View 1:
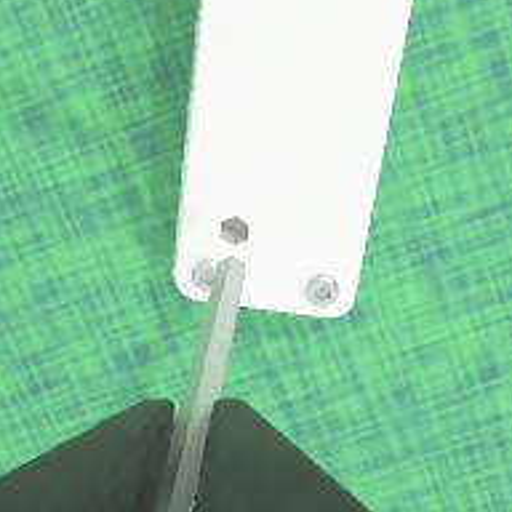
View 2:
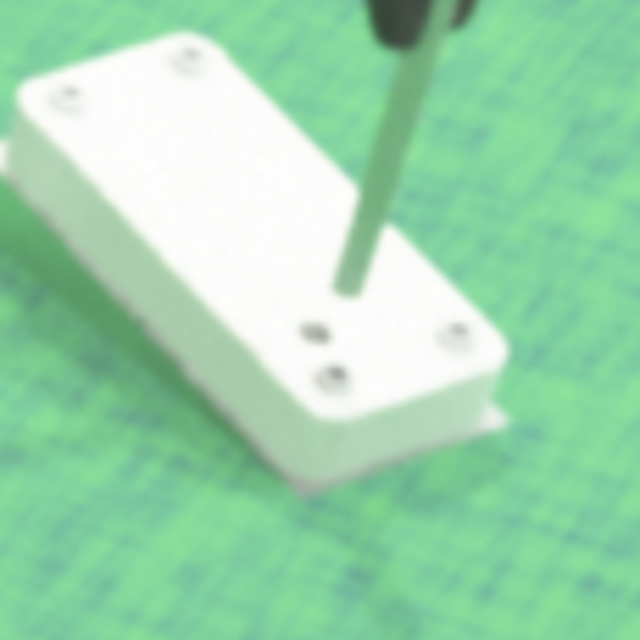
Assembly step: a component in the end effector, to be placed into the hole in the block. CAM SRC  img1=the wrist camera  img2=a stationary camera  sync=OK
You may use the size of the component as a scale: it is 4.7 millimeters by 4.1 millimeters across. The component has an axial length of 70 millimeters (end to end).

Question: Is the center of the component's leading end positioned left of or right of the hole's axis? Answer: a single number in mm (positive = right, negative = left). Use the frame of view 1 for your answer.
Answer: +1
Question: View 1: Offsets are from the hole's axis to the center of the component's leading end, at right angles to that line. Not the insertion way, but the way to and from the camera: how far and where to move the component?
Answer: 2 mm closer to the camera
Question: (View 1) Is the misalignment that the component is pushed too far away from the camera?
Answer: Yes
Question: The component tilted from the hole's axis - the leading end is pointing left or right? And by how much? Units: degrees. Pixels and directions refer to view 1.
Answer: 2 degrees right
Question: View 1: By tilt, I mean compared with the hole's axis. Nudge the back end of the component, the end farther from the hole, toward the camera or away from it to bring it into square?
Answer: Toward the camera
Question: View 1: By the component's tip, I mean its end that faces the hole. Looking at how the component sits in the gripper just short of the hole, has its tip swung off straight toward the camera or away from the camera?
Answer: Its tip has swung 2° toward the camera.
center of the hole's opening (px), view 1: (234, 231)
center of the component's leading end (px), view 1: (232, 267)
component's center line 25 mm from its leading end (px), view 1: (211, 354)
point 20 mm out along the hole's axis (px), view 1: (225, 289)
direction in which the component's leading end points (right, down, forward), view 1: [0.09, -0.52, 0.85]
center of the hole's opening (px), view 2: (314, 332)
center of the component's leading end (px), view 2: (346, 290)
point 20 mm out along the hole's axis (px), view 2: (356, 204)
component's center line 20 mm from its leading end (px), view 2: (385, 164)
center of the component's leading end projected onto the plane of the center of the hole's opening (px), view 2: (329, 343)
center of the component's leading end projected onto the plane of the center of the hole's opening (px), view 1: (235, 244)
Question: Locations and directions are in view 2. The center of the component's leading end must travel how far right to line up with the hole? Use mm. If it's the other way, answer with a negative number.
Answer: -2
